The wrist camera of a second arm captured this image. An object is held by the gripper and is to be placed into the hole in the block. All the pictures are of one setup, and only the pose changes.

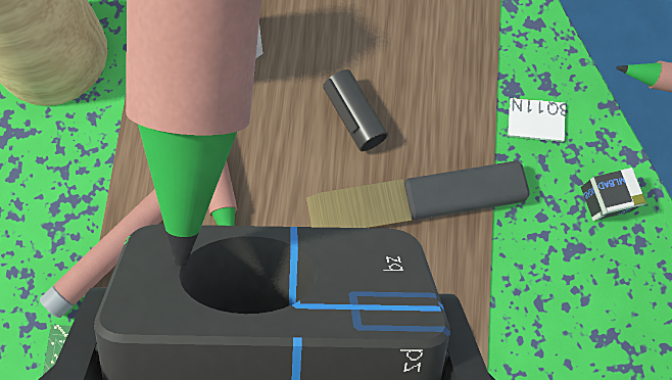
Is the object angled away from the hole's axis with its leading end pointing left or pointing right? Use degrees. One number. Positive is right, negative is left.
-5.9
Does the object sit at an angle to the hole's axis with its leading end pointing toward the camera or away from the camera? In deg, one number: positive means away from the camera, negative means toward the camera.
-4.6

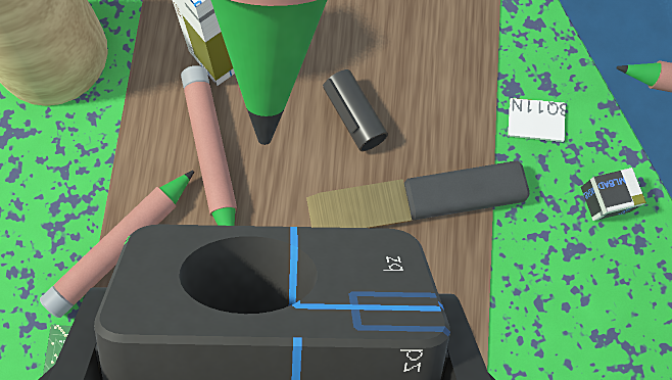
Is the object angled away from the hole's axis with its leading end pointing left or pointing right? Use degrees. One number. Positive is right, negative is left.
-0.6
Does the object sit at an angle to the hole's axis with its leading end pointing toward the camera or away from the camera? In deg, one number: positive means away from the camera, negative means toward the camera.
+15.5

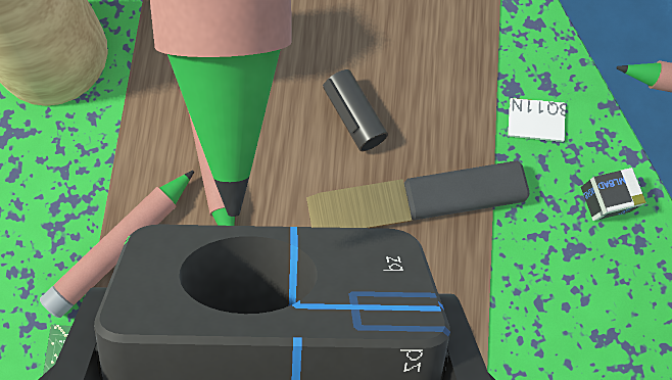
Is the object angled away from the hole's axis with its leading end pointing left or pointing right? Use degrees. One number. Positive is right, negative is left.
+2.2
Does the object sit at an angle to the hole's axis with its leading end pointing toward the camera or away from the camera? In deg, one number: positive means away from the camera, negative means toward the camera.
-5.0
